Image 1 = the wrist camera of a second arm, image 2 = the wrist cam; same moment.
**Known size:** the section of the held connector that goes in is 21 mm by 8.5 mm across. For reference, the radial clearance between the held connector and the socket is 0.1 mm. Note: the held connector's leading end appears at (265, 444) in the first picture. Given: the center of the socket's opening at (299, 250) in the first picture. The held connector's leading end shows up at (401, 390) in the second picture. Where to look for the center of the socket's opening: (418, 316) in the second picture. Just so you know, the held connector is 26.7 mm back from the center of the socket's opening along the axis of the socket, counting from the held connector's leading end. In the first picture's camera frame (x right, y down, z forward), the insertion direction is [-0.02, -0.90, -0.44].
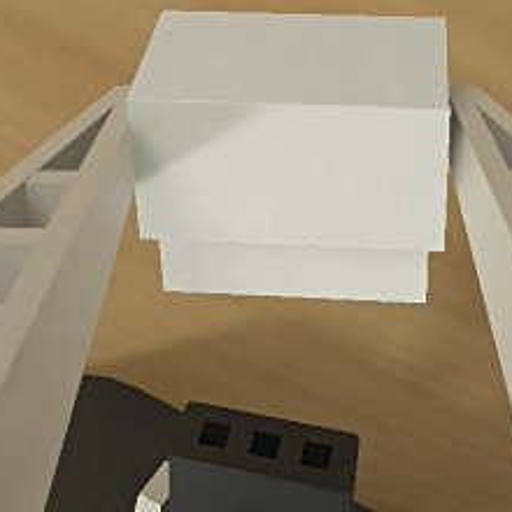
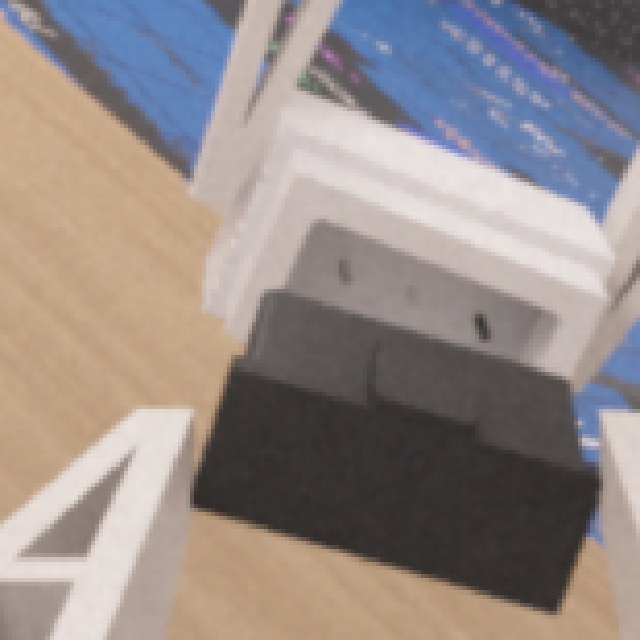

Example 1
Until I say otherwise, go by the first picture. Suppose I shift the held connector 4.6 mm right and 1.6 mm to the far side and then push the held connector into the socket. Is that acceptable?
Not yet. Tilt the held connector's back end 4° right and 3° to the near side, pivoting on its leading end. Twist it 6° clockwise, as seen from its back end. Then make that move, and push it straight in.

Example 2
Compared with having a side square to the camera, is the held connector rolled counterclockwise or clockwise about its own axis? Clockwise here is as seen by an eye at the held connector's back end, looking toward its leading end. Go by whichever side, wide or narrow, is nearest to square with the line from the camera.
counterclockwise

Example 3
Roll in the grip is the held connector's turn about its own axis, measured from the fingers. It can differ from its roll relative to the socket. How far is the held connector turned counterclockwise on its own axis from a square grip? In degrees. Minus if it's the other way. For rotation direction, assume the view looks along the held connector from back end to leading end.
-17

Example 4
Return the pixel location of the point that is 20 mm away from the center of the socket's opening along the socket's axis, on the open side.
(303, 389)

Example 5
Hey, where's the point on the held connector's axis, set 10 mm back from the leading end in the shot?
(262, 502)

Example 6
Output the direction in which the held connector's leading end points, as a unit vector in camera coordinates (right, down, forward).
[0.05, -0.88, -0.47]

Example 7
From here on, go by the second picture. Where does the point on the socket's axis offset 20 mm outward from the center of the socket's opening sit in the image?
(439, 407)

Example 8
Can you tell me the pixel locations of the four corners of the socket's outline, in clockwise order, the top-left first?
(314, 215), (564, 316), (517, 413), (270, 315)

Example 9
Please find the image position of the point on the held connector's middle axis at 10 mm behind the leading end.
(398, 448)

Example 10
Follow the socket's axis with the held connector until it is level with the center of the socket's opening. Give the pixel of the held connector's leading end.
(378, 270)

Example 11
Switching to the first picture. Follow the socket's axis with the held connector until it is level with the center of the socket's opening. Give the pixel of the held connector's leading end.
(256, 262)

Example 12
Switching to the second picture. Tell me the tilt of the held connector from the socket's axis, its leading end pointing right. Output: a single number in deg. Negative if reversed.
5

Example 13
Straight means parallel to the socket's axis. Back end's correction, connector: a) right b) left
a
